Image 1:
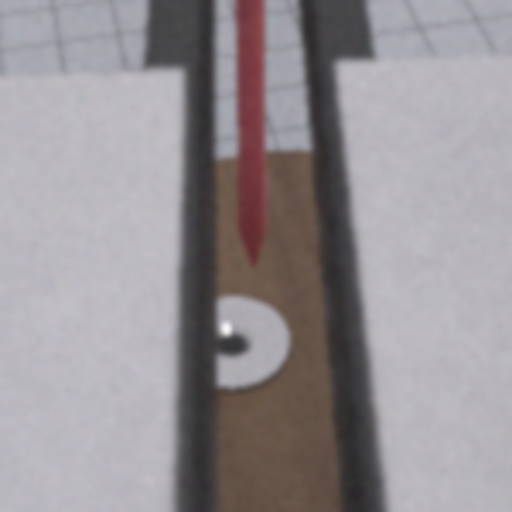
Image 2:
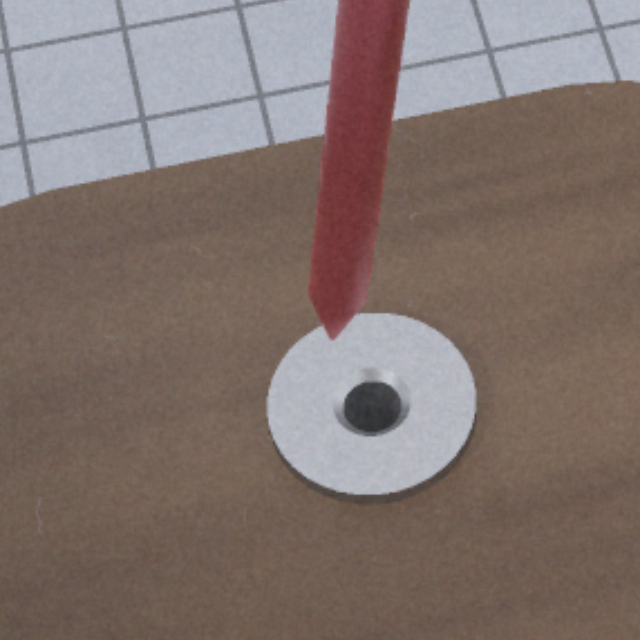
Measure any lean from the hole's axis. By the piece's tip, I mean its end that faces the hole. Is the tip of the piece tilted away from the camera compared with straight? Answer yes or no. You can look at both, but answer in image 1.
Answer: no

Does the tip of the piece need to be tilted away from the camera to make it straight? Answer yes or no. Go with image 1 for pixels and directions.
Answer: yes

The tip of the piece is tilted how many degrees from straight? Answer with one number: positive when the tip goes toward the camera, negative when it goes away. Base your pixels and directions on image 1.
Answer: +8°

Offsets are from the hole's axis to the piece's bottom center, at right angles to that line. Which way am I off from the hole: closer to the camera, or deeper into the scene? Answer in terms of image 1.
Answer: Closer to the camera.

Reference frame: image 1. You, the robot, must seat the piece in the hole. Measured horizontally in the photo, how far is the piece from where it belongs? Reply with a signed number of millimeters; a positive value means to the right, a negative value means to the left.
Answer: +2 mm
